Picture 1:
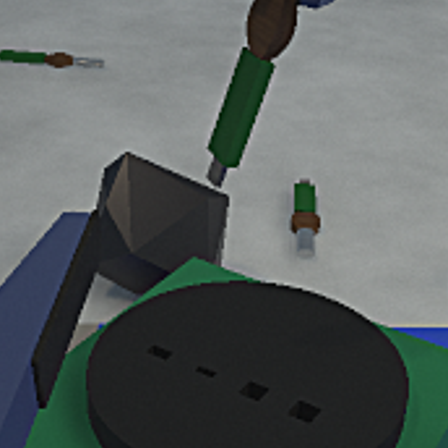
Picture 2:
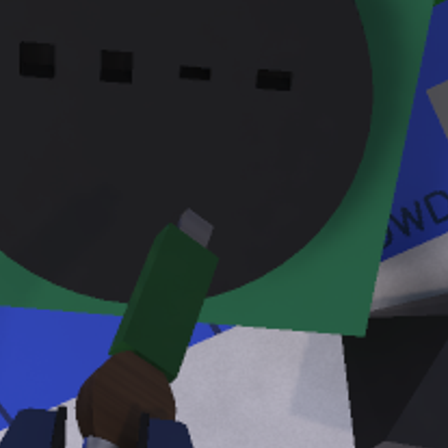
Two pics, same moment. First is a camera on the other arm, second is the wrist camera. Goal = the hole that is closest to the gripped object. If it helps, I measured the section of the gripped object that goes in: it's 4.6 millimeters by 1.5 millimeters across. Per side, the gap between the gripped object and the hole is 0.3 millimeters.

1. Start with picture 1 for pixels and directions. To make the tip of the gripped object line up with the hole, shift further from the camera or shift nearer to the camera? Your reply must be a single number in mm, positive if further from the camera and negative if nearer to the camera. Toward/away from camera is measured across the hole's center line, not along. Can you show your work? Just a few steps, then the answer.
Picture 1: tip at [213, 183], hole at [205, 371]
Picture 2: tip at [197, 220], hole at [195, 73]
Let g be the gap along the axis, d the offset away from picture 1's camera, and s the offset to the right in picture 1
s ≈ -0.1 mm
In picture 1 it looks 40.3 mm out along the axis: 0.79 g + 0.61 d = 40.3
In picture 2 it looks 19.7 mm out along the axis: 0.36 g + 0.82 d + 0.44 s = 19.7
Solving: g = 49.0 mm, d = 2.5 mm
Final answer: -2.5
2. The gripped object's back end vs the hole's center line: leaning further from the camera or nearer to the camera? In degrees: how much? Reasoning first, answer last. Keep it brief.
If it were straight, the gripped object would be seen about 64° from end-on
It's seen about 69° from end-on
Its back end leans 69 - 64 = 5° further from the camera, so its tip points nearer to the camera
Final answer: 5° further
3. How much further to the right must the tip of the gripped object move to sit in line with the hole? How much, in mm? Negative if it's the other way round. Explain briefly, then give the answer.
Tip at [213, 183], hole at [205, 371]
Gap along the axis ≈ 49.0 mm
Pushed straight in, it lands at [205, 364]
Its miss has a component of 0.5 px to the left
Scale that way ≈ 4.15 px/mm
Offset = 0.5 / 4.15 = 0.1 mm
Final answer: 0.1
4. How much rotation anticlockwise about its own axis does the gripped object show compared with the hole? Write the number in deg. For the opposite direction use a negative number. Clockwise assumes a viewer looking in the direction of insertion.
-32
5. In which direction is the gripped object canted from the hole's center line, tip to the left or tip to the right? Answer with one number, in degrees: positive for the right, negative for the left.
-16
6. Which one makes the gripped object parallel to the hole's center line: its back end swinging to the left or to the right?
Left
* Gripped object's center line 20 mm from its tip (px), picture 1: [243, 98]
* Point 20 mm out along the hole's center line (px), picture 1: [208, 301]
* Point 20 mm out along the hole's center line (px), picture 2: [193, 121]
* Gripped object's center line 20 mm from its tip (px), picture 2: [161, 315]
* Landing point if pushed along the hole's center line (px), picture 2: [202, 85]
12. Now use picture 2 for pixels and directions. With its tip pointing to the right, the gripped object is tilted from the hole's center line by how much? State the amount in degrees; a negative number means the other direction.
12
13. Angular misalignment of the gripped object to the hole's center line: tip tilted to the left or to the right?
Right
